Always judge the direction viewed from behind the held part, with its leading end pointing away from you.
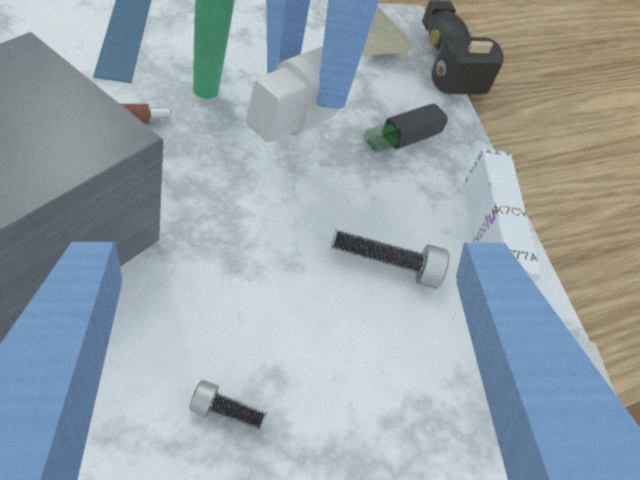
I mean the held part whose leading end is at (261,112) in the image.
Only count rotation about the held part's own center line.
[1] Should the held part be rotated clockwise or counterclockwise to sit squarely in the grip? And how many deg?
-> 31 degrees clockwise

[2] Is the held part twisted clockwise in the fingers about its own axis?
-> No
